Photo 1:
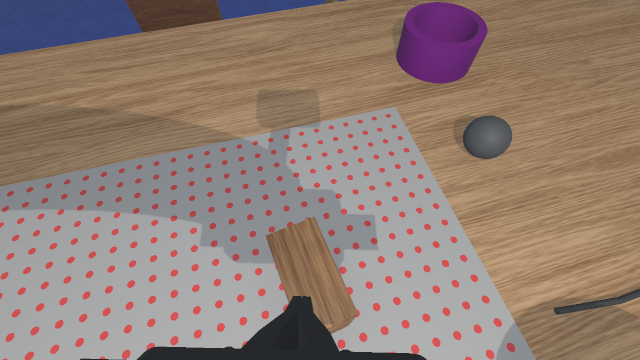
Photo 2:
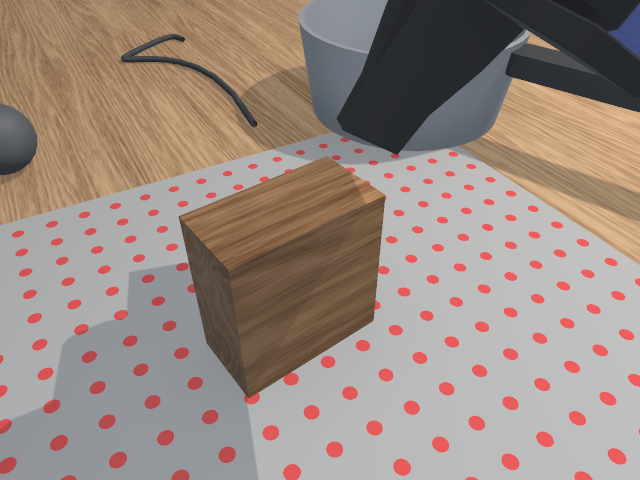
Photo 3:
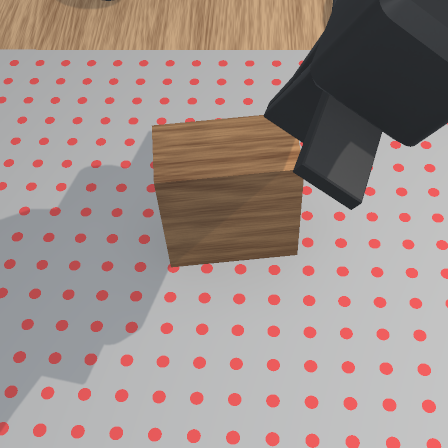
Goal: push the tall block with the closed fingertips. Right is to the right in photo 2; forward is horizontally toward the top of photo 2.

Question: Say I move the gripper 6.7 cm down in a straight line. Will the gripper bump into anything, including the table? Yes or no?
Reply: Yes
